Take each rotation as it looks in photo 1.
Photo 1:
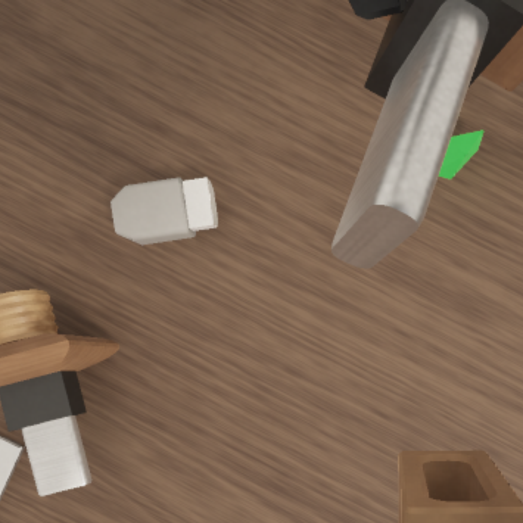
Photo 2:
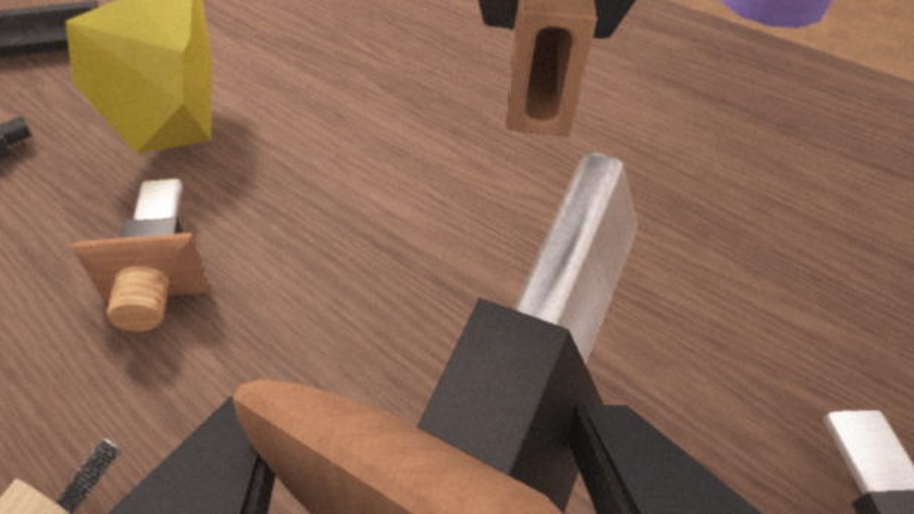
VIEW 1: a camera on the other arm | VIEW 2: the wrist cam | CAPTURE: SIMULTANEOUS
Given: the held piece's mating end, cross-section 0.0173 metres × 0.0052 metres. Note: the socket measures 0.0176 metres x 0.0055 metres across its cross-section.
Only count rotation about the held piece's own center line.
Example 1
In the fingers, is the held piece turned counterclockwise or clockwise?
Clockwise
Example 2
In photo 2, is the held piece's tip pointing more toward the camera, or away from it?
Away
